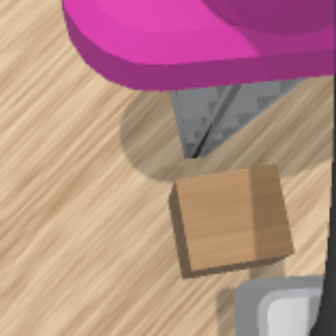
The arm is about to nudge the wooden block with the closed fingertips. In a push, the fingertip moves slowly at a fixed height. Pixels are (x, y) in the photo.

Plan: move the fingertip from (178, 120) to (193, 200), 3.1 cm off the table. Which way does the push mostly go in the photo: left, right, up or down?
down

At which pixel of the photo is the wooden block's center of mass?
(226, 224)

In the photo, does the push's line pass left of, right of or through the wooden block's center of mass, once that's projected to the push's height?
Left of it

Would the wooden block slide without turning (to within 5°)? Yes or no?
No
